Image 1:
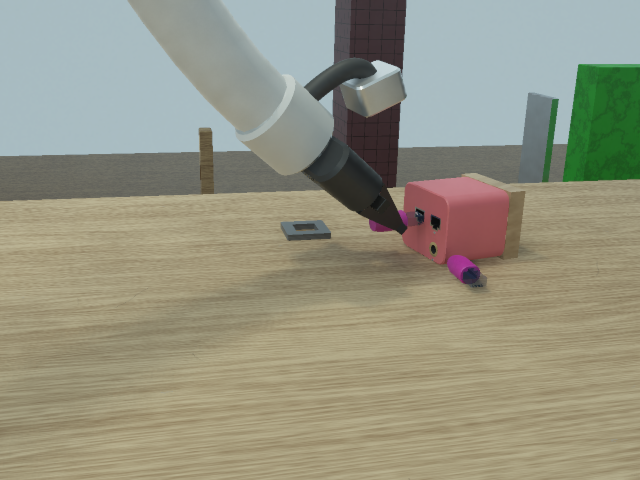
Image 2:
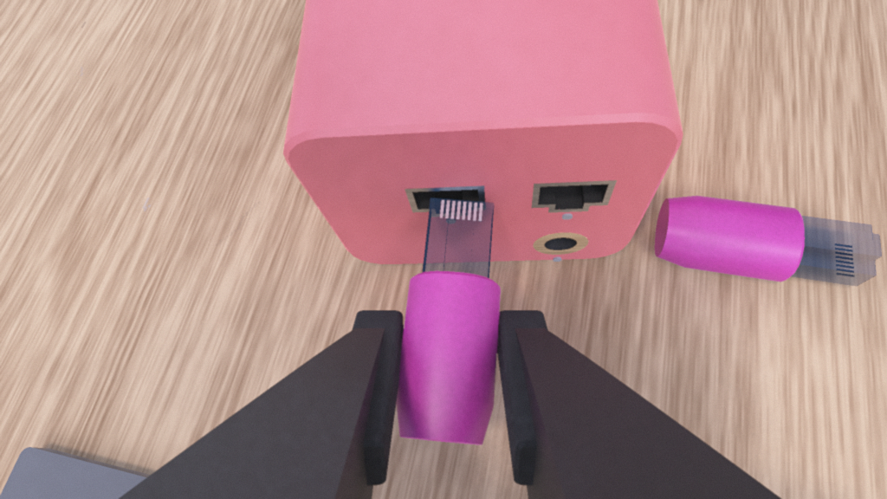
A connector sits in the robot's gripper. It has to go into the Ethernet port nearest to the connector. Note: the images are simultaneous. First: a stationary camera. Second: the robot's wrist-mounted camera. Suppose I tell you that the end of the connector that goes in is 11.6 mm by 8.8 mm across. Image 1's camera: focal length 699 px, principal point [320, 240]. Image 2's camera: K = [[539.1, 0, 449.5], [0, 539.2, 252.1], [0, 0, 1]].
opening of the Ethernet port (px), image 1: [419, 214]
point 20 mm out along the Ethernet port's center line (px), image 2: [445, 303]
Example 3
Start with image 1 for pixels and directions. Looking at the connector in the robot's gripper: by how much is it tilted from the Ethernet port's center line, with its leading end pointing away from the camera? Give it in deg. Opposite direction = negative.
-5
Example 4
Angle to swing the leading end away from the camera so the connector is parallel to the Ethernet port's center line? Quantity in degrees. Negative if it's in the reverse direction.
+5
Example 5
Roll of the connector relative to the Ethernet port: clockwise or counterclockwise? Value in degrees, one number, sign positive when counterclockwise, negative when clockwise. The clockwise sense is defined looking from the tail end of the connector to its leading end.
-5
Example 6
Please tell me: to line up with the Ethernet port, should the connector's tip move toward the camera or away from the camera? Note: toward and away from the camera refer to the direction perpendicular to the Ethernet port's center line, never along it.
away
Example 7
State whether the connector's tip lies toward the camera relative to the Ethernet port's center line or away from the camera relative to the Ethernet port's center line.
toward
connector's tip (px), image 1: [420, 217]
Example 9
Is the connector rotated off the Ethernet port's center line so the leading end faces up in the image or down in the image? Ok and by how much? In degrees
0°
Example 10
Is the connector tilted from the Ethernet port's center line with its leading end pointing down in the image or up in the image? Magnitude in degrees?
0°
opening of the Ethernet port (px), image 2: [446, 199]
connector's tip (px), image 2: [462, 207]
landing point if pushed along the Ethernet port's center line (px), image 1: [421, 217]
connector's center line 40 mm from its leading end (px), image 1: [374, 223]
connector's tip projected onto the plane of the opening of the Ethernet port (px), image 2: [462, 203]
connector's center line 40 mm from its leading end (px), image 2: [441, 431]
